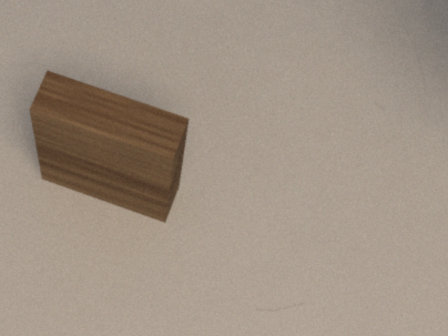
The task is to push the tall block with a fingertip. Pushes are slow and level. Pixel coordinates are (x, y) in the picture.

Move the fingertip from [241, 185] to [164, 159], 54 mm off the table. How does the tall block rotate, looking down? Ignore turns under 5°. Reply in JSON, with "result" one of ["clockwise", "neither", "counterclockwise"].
{"result": "neither"}
